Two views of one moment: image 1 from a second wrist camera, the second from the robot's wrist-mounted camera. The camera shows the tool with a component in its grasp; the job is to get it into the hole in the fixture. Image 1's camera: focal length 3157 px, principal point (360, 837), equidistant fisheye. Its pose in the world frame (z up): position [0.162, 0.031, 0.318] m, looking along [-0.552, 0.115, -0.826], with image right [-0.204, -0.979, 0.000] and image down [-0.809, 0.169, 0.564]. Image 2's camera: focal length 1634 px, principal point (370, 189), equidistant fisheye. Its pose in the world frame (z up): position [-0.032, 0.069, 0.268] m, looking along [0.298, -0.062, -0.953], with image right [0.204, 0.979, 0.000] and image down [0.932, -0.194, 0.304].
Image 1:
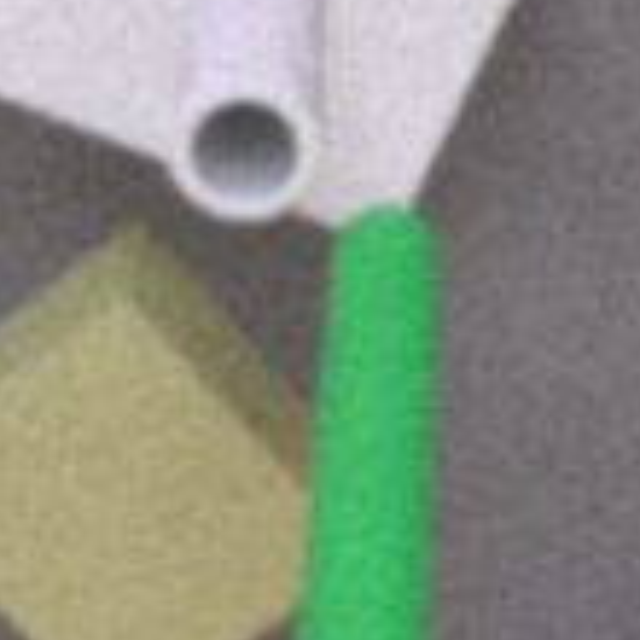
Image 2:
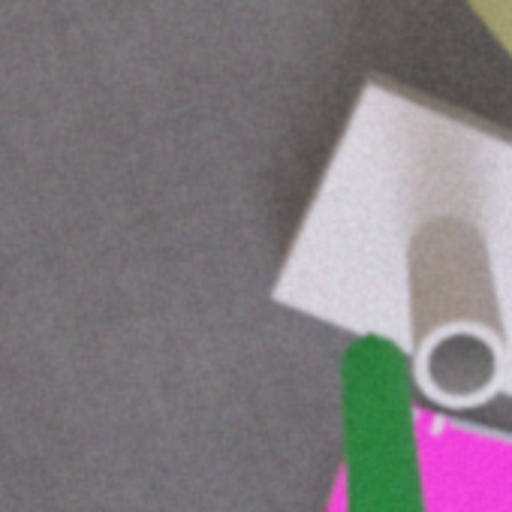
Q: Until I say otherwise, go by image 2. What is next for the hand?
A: Move the component 12.4 mm right and 5.9 mm farther from the camera. Then guide it straight in.
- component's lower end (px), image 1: (388, 202)
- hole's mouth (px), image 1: (243, 150)
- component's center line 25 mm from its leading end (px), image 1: (381, 319)
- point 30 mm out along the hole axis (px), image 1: (231, 289)
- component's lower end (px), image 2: (371, 333)
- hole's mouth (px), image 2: (461, 365)
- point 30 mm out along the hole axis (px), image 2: (474, 462)
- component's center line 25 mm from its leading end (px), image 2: (377, 409)
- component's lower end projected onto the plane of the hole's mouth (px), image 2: (371, 332)
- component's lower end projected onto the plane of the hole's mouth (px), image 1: (388, 201)
